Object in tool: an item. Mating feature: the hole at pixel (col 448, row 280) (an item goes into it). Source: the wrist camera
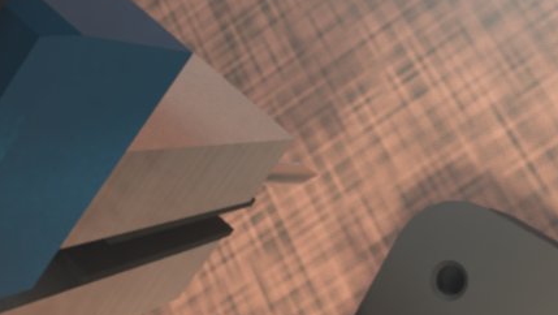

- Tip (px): (316,174)
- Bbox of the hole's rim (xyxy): [434, 265, 463, 296]
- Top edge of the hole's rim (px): (450,265)
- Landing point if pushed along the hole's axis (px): (334,179)
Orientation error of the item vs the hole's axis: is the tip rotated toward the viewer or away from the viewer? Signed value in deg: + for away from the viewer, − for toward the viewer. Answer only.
-3.7
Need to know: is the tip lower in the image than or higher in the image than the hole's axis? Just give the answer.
Higher
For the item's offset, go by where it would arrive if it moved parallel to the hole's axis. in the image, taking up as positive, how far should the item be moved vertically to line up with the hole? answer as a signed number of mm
-15.1 mm
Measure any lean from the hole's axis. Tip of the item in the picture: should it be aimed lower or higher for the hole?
lower
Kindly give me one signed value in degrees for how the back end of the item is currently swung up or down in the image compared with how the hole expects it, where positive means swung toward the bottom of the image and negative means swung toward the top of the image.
+5.6°
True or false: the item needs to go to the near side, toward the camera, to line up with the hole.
True
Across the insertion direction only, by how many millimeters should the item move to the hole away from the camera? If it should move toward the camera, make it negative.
-22.9 mm
